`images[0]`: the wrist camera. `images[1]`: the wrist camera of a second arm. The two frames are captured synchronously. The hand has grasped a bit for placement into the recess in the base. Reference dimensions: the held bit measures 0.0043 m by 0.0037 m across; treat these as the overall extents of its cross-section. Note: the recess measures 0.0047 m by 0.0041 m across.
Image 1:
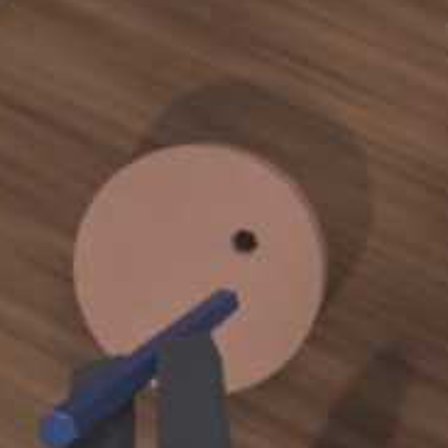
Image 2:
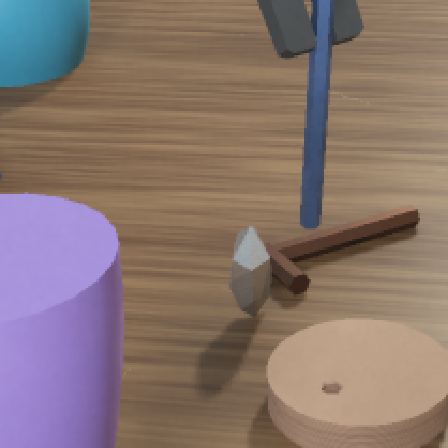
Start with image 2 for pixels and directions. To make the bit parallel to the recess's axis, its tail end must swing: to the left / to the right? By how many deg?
left, 4 degrees
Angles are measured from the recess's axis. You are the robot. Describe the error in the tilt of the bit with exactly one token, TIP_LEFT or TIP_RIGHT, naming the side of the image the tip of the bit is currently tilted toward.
TIP_LEFT
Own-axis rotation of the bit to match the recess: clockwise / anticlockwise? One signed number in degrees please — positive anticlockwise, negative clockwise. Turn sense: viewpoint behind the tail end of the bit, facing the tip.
2
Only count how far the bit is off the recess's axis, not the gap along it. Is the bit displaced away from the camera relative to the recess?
Yes
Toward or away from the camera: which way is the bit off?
Away from the camera
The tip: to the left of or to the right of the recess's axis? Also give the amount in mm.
left, 4 mm
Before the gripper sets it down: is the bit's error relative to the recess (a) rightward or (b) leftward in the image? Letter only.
b
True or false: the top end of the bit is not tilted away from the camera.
False
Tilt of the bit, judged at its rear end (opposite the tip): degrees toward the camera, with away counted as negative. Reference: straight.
-3°
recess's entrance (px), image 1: (244, 242)
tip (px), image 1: (226, 302)
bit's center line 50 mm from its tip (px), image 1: (112, 389)
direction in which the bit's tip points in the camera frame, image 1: [0.36, -0.10, 0.93]
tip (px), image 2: (309, 225)
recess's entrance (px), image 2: (331, 387)
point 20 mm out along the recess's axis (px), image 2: (331, 312)
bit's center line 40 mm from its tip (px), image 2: (322, 28)
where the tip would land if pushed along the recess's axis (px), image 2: (312, 381)
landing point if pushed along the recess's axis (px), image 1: (264, 264)
